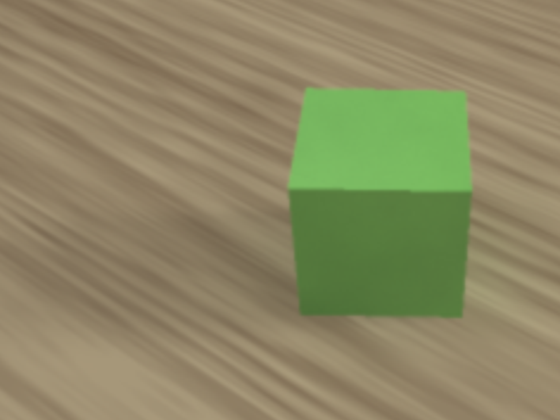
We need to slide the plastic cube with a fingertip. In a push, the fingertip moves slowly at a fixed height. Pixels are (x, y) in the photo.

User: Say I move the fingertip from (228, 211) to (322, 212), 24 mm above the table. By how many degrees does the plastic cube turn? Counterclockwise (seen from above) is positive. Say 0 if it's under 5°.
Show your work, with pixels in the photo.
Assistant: In the photo, it goes mostly right.
The center of mass is at (383, 202). Projected to the push's height, it's at (383, 195).
The push's line passes below the center of mass.
Pushing right, below the center of mass, turns it counterclockwise.
Answer: 12
